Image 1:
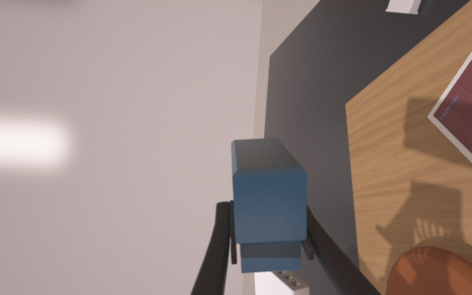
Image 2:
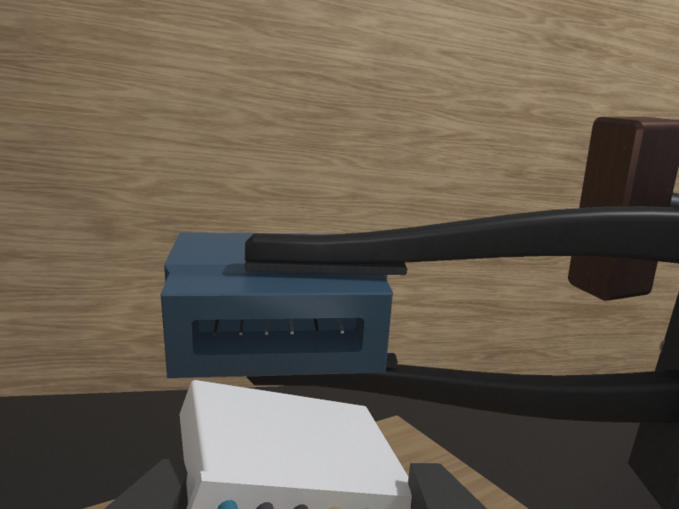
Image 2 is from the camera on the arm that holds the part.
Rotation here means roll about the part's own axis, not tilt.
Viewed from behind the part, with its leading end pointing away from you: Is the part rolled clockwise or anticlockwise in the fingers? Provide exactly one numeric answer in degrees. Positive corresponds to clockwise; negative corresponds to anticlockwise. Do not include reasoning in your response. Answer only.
19
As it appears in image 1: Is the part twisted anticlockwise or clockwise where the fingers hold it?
Anticlockwise
